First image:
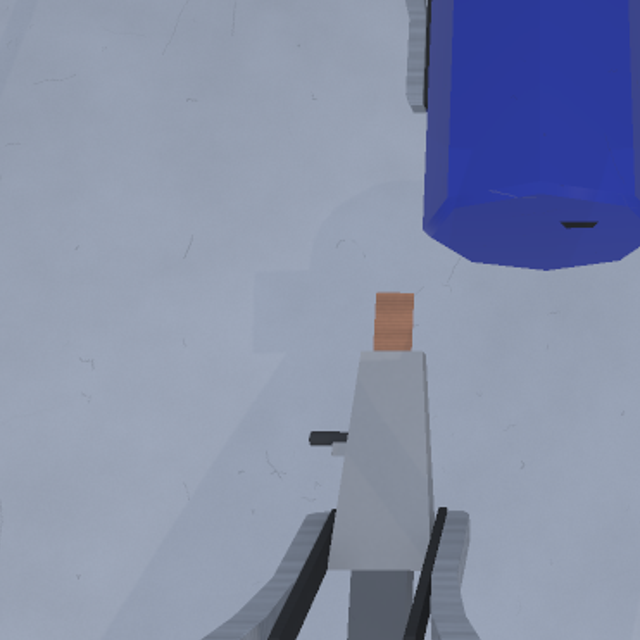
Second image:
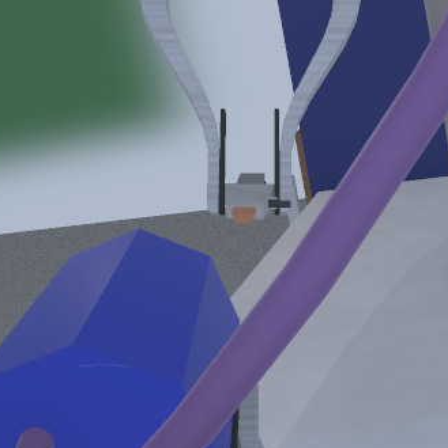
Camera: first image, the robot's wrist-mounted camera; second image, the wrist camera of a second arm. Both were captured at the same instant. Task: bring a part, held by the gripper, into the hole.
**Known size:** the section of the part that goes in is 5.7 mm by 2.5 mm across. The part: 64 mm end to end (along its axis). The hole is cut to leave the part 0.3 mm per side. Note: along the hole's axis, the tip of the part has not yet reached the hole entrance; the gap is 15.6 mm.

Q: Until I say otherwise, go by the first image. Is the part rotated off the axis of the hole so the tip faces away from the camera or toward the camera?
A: Toward
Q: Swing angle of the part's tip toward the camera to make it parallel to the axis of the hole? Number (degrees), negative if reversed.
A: -5
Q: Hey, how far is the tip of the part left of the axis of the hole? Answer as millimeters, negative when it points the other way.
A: +28.6
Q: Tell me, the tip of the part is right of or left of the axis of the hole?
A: Left
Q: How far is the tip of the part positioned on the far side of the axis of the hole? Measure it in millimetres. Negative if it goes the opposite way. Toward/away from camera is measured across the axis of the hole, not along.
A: -10.6
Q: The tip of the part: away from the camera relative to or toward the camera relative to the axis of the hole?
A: Toward
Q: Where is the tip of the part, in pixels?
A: [396, 294]
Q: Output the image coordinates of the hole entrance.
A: [579, 224]
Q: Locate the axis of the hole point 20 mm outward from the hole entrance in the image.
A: [580, 340]
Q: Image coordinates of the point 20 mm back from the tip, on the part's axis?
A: [390, 429]
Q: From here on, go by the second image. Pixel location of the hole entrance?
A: [115, 294]
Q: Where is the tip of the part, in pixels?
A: [243, 218]
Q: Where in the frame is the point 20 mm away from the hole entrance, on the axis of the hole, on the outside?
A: [131, 264]
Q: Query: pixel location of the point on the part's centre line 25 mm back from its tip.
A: [247, 201]
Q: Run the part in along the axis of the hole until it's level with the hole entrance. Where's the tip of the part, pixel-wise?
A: [241, 237]
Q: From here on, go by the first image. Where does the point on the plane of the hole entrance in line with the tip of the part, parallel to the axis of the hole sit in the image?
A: [401, 197]
